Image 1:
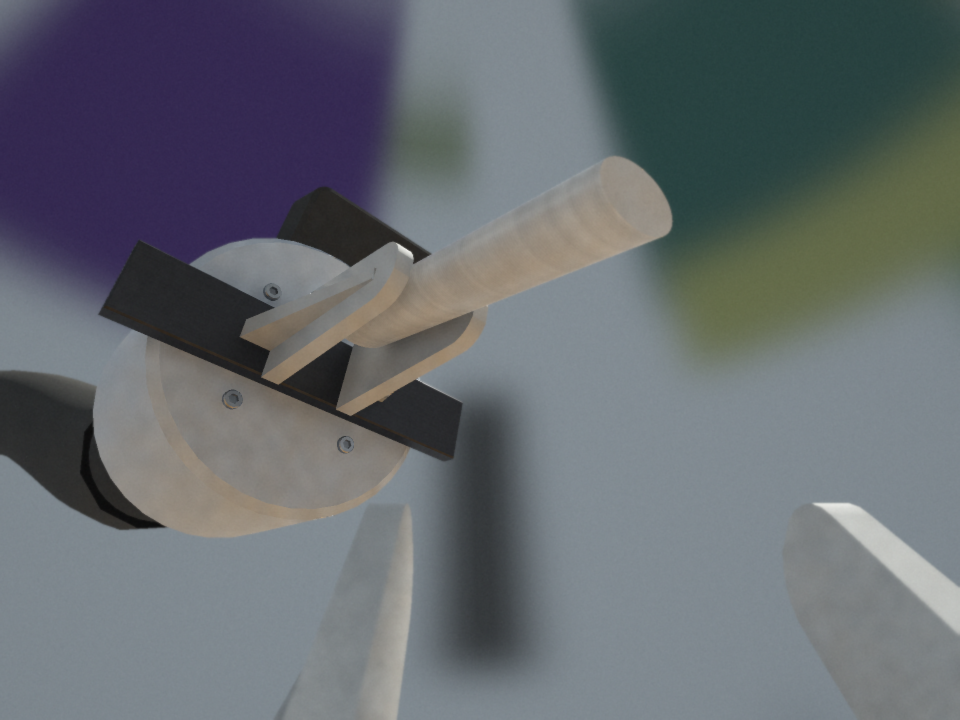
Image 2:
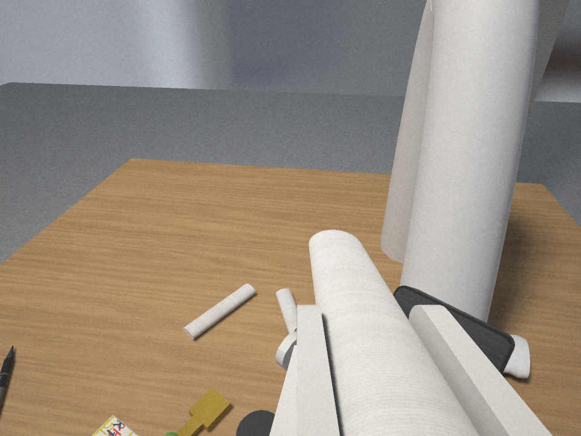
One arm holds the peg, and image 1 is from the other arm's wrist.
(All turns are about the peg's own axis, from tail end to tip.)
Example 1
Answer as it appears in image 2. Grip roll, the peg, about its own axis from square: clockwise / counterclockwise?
Clockwise
